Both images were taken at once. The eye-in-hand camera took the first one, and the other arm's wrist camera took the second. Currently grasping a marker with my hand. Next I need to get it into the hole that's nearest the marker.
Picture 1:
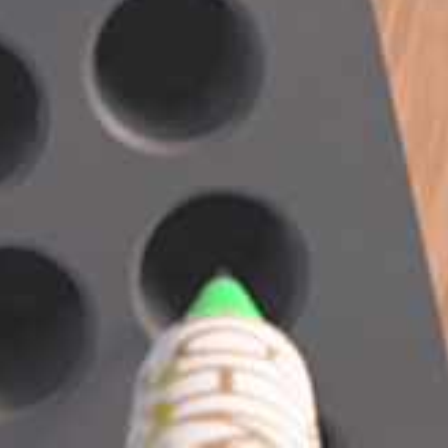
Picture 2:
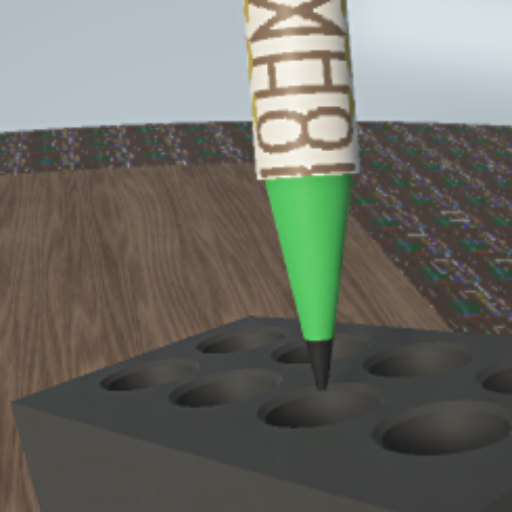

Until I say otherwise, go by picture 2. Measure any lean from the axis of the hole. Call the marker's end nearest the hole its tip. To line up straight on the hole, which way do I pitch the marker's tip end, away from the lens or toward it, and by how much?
Away from the lens, 3°
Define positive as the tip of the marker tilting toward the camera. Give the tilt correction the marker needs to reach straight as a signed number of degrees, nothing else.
-3
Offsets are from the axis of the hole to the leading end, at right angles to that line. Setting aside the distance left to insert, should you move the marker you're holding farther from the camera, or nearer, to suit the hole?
Farther
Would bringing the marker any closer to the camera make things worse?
Yes
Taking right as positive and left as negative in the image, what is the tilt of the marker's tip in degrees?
-6°
